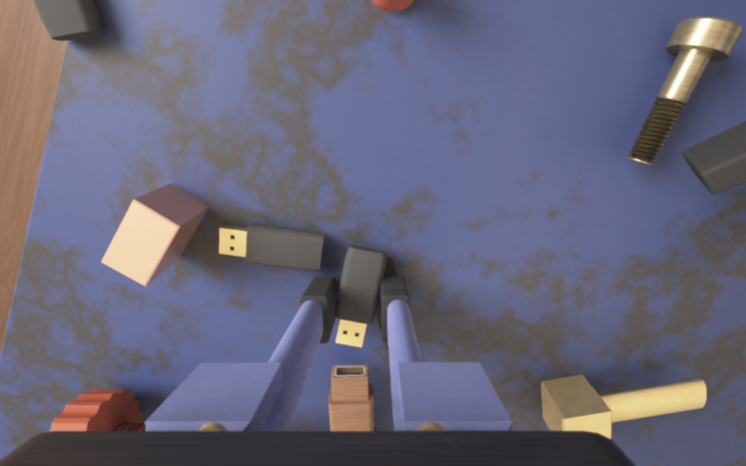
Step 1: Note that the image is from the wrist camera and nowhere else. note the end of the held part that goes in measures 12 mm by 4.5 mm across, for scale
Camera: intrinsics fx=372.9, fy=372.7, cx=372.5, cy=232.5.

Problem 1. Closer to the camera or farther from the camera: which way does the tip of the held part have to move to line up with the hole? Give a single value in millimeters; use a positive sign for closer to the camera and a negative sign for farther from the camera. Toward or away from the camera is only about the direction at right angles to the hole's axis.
1
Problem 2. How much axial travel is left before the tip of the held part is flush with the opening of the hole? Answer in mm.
15 mm
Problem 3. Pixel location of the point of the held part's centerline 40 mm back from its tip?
(366, 258)
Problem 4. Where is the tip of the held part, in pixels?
(348, 343)
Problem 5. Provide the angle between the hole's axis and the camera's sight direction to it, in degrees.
50 degrees
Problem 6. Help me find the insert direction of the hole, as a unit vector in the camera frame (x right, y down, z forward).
[0.02, 0.94, 0.33]
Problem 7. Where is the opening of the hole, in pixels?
(350, 371)
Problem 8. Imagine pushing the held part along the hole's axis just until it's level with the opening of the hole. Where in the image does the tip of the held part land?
(350, 369)
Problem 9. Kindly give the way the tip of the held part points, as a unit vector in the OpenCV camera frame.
[-0.20, 0.97, 0.16]
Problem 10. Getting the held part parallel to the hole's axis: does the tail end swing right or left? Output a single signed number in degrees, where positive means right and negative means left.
-13
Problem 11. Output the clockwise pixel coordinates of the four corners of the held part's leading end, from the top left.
(336, 338), (362, 343), (361, 347), (335, 343)
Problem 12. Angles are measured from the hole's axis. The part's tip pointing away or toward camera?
toward
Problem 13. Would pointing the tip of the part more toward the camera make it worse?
Yes
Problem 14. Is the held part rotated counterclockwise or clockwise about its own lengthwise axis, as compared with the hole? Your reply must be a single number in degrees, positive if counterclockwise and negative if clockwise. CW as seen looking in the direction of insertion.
-2
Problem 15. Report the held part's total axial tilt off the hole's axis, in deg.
16 degrees
